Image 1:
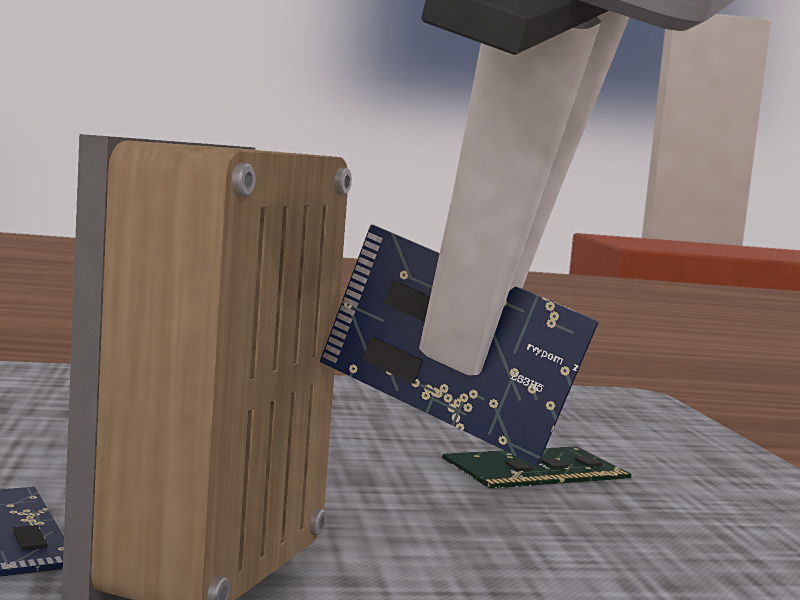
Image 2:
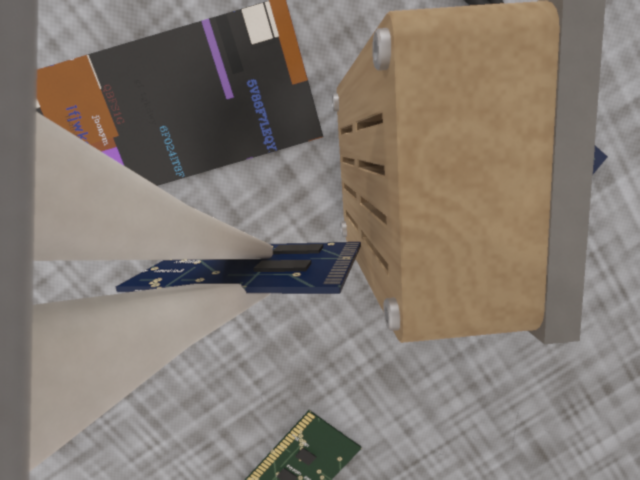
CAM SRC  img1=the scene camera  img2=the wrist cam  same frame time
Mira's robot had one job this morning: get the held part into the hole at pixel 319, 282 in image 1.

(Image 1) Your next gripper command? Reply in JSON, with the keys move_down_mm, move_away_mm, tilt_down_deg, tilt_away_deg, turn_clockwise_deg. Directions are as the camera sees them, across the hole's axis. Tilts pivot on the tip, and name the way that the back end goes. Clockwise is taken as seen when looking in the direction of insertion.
{"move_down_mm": -1.9, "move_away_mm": -4.3, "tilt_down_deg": -16, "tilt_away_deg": -3, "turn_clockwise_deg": -2}
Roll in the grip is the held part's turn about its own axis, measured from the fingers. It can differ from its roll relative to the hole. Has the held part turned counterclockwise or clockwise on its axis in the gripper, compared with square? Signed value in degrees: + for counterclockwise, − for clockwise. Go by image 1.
-18
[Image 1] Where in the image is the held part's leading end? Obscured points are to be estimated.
(345, 293)
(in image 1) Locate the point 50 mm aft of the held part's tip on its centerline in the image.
(543, 383)
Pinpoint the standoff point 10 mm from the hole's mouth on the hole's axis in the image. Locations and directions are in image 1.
(360, 287)
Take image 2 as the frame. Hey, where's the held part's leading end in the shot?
(352, 263)
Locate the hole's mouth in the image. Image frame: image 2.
(372, 248)
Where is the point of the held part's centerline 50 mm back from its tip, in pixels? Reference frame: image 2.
(175, 265)
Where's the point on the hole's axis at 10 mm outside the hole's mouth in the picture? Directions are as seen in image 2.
(331, 252)
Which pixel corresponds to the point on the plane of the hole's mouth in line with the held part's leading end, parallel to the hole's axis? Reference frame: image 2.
(371, 261)
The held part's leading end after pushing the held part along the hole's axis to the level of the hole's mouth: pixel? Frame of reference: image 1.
(326, 291)
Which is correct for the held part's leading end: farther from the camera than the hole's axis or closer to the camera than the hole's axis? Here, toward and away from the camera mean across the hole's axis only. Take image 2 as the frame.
Farther
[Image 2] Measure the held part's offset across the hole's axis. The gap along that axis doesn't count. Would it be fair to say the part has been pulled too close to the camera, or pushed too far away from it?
pushed
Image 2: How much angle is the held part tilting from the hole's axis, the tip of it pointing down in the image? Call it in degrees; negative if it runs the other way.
4
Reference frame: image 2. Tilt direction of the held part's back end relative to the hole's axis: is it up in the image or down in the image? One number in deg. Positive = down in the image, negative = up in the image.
-4
